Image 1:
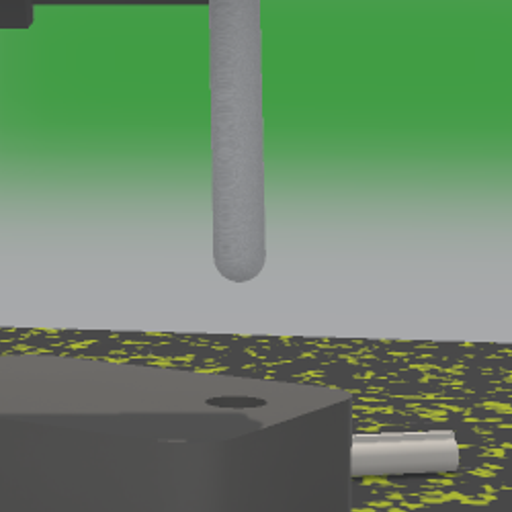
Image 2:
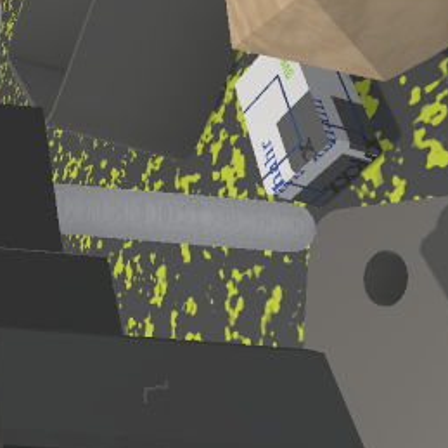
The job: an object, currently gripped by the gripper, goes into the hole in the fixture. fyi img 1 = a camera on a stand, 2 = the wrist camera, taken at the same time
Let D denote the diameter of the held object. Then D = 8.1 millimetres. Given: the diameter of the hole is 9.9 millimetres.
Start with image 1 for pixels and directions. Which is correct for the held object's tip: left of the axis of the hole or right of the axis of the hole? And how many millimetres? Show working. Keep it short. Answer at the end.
Leading end at (240, 281), hole at (236, 402)
Gap along the axis ≈ 19.7 mm
Pushed straight in, it lands at (239, 410)
Its miss has a component of 3.0 px right
Scale that way ≈ 6.46 px/mm
Offset = 3.0 / 6.46 = 0.5 mm
Answer: 0.5 mm right
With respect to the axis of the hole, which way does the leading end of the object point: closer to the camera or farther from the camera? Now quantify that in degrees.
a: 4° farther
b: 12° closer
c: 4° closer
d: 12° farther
b
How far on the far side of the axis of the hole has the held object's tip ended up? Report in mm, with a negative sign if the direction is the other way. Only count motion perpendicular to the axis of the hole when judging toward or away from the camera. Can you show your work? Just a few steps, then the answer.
Image 1: leading end at (240, 281), hole at (236, 402)
Image 2: leading end at (311, 229), hole at (385, 278)
Let g be the gap along the axis, d the offset away from image 1's camera, and s the offset to the right in image 1
s ≈ 0.5 mm
In image 1 it looks 18.1 mm out along the axis: 0.98 g + 0.19 d = 18.1
In image 2 it looks -5.0 mm across the axis (down is positive): 0.65 d - 0.76 s = -5.0
Solving: g = 19.8 mm, d = -7.1 mm
Answer: -7.1
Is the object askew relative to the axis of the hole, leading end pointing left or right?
Right
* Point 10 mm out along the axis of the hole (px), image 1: (236, 338)
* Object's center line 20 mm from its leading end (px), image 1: (237, 152)
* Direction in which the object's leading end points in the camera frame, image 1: [0.01, 0.98, -0.20]
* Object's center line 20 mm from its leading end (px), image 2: (193, 219)
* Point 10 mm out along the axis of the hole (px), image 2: (335, 266)
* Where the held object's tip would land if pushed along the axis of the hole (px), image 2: (413, 254)
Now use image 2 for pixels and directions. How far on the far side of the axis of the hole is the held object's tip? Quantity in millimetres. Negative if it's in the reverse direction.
-5.0
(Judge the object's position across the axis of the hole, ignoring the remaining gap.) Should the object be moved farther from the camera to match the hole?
Yes
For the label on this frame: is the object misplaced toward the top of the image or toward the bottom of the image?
Top
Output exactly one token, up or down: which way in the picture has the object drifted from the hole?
up
